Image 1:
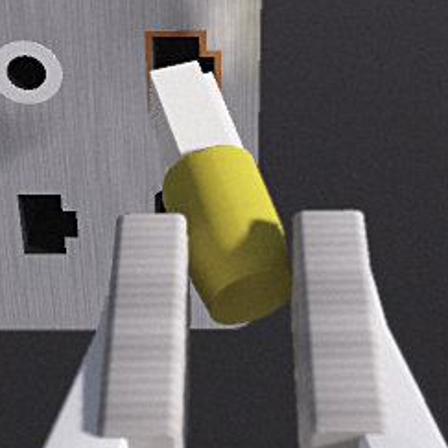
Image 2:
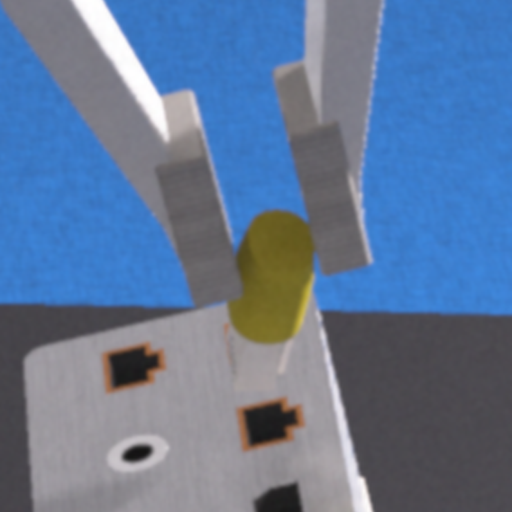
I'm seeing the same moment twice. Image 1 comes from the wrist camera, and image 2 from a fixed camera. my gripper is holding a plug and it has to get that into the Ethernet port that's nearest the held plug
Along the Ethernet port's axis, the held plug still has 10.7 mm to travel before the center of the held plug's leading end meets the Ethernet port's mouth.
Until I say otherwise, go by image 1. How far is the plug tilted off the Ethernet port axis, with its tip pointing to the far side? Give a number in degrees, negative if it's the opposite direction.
-22
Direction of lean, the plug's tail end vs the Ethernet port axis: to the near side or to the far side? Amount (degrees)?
far side, 22°
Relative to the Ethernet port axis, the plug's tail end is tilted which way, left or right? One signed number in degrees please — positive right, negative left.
20
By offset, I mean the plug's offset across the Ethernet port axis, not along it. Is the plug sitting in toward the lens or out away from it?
in
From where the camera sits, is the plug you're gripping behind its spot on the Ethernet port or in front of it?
In front
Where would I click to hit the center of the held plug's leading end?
(172, 91)
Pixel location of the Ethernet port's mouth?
(176, 72)
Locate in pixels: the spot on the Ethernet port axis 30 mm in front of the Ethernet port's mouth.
(168, 185)
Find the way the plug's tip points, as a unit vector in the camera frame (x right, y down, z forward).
[-0.32, -0.78, 0.53]
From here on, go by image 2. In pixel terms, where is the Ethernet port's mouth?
(264, 424)
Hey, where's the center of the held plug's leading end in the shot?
(249, 363)
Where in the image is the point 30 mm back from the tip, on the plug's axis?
(277, 254)
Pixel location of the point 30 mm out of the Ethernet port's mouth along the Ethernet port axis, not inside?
(226, 275)
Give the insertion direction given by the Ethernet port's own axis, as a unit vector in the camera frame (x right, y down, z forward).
[0.25, 0.80, 0.55]
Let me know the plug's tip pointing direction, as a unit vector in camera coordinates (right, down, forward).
[-0.10, 0.54, 0.83]
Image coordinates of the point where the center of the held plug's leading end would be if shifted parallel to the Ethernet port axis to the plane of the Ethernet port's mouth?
(262, 415)
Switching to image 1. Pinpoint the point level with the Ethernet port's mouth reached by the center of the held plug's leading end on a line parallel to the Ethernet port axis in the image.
(175, 55)
